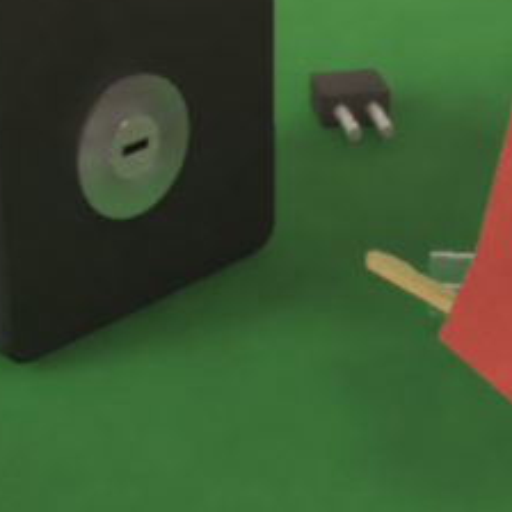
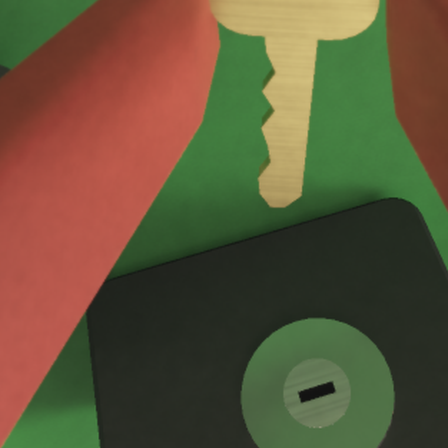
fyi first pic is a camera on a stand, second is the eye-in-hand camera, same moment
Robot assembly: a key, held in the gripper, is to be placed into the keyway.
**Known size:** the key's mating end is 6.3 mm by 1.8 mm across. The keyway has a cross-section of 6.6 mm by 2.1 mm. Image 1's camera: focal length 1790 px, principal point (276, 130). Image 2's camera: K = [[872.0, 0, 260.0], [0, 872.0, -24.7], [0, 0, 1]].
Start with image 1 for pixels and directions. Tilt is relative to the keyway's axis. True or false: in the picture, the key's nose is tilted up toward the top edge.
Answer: True
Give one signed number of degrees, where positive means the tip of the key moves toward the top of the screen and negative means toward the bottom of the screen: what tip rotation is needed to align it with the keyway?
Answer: -5
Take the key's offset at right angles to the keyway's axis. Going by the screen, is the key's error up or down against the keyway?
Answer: The error is down on the screen.
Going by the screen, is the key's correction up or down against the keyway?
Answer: The correction is up on the screen.
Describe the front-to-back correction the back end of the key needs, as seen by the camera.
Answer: Leaning away from the camera
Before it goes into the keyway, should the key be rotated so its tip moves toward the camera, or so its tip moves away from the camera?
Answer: It should be rotated so its tip moves toward the camera.
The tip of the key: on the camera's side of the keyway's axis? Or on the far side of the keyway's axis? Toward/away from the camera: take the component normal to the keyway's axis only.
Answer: far side
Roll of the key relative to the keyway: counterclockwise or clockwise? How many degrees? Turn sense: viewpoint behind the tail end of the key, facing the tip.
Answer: clockwise, 17 degrees
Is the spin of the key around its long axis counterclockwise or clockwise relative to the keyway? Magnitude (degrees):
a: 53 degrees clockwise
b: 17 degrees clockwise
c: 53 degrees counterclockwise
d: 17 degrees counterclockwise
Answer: b
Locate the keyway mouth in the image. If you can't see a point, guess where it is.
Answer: (135, 147)
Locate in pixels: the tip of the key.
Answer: (370, 255)
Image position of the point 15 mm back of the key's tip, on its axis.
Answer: (431, 289)
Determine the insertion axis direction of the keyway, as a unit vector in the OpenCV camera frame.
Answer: [-0.73, -0.26, 0.63]
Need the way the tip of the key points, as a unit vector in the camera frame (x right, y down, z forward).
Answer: [-0.61, -0.31, 0.73]
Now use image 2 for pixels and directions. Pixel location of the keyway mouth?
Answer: (316, 392)
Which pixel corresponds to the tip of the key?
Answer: (277, 202)
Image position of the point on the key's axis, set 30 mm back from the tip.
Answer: (289, 49)
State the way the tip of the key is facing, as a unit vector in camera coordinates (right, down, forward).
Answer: [-0.03, 0.77, 0.64]
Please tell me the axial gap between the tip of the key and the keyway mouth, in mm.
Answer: 57.4 mm
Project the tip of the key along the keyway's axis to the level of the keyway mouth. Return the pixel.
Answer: (311, 375)
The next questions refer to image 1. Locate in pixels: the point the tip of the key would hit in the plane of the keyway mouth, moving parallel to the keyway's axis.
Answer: (136, 162)
